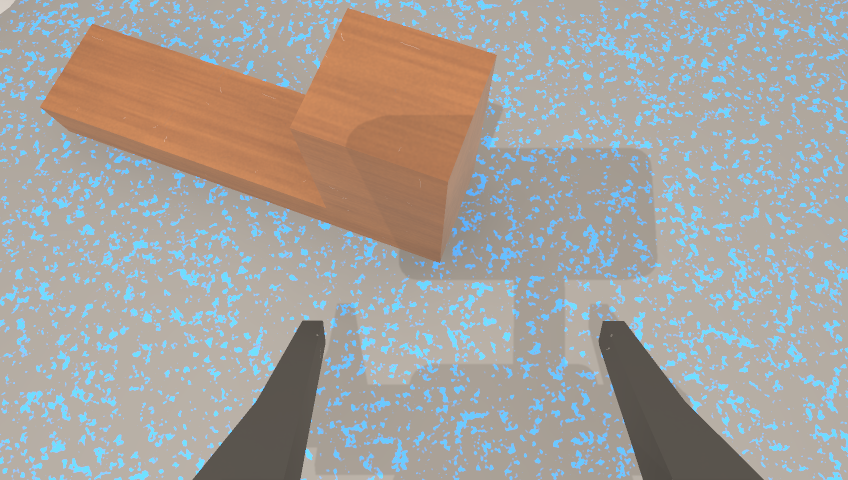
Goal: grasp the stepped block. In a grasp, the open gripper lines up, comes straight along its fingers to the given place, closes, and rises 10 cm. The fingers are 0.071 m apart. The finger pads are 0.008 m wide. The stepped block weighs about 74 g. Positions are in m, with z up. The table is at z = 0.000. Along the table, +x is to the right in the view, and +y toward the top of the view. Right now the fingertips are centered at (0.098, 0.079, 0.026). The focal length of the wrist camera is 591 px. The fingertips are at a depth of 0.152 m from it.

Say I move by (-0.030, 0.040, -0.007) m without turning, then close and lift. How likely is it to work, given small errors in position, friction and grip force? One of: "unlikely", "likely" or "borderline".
borderline

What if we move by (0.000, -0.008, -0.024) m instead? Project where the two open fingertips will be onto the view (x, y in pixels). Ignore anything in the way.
(337, 371) and (579, 372)

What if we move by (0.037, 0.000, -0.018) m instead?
(463, 339) and (712, 339)

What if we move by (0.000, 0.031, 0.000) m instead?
(329, 216) and (590, 216)

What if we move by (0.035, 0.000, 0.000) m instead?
(458, 330) and (734, 330)
